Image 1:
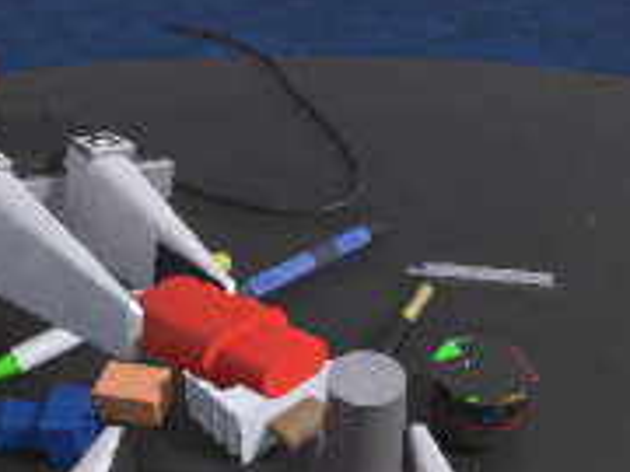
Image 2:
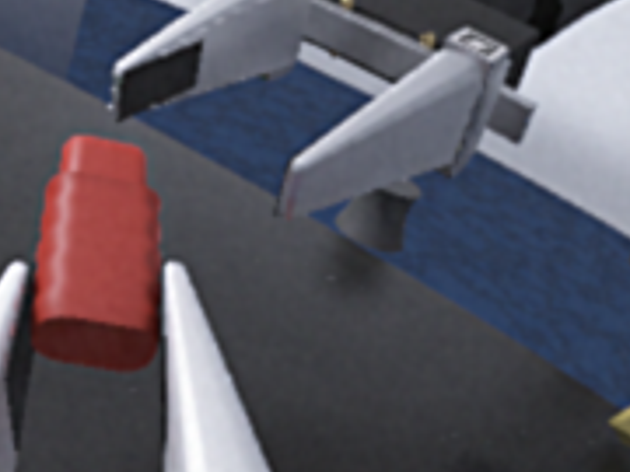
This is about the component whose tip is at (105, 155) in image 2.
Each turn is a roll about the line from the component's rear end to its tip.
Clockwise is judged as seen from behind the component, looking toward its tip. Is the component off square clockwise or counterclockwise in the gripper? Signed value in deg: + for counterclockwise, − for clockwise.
-15
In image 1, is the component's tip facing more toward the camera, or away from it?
toward
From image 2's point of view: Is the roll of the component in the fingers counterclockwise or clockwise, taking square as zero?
clockwise
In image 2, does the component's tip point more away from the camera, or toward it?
away
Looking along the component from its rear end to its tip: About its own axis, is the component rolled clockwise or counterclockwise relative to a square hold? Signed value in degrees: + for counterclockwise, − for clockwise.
-15
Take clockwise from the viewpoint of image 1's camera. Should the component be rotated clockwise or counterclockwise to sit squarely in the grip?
clockwise
